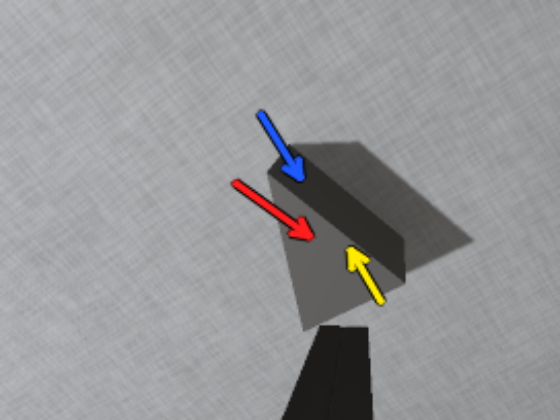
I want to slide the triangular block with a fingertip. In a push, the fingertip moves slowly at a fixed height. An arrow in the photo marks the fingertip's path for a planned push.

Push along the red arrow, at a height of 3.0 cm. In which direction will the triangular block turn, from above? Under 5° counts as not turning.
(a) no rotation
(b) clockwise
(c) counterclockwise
b
